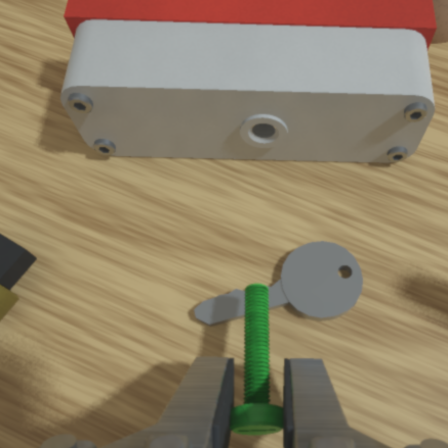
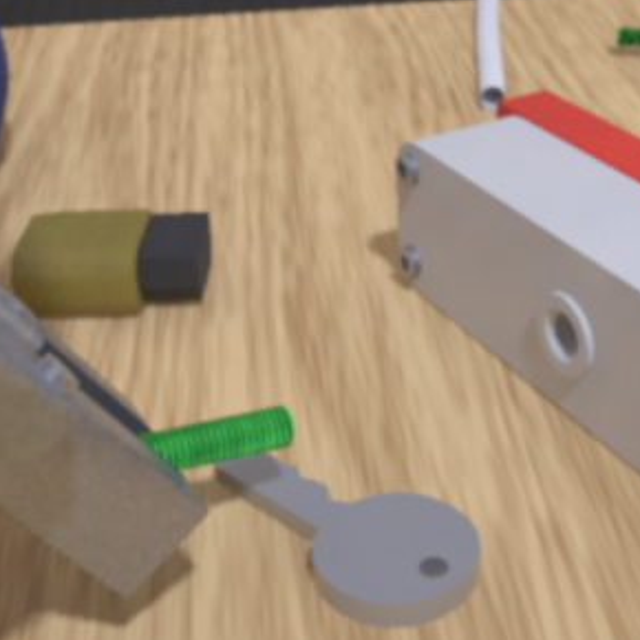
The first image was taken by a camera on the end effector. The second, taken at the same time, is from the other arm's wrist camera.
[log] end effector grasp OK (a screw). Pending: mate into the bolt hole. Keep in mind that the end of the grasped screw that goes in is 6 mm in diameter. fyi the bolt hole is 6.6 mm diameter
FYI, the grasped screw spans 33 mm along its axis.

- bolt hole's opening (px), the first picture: (263, 133)
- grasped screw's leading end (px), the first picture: (256, 288)
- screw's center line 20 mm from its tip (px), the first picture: (256, 367)
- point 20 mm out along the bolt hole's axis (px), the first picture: (261, 194)
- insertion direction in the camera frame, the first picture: [0.01, -0.93, 0.36]
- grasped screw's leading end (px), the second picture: (285, 425)
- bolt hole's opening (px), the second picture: (561, 335)
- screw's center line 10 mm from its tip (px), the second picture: (220, 439)
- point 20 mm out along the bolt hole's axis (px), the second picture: (451, 373)
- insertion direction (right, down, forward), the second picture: [0.86, -0.20, 0.47]
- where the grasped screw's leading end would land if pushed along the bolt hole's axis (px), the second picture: (559, 331)
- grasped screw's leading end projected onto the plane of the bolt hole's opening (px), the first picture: (262, 132)
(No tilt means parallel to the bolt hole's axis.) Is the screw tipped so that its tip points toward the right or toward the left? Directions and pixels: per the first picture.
Its tip points toward the left.
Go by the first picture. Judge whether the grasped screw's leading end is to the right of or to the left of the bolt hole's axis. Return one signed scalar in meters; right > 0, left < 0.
-0.0004
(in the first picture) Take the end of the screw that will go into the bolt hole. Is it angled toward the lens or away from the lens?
Away from the lens
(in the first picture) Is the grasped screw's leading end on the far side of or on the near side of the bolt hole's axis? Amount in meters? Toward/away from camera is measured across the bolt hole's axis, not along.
0.0005 m to the near side
